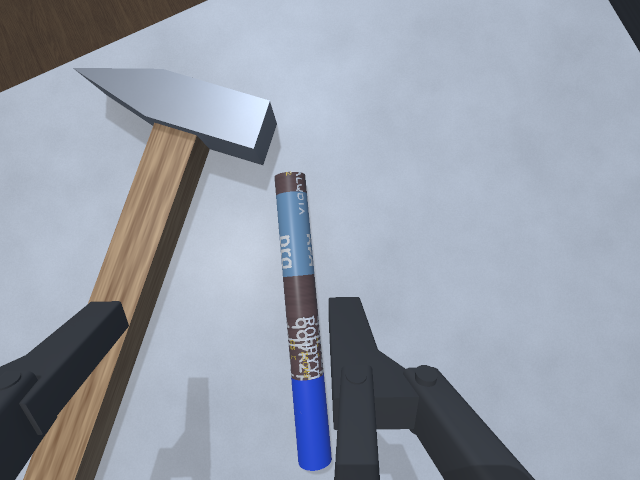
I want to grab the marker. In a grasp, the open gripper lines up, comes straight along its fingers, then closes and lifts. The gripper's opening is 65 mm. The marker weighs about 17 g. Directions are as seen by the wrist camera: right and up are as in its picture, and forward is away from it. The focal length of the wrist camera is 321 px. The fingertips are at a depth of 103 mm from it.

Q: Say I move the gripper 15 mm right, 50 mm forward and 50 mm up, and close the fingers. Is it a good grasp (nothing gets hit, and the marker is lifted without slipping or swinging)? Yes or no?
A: No
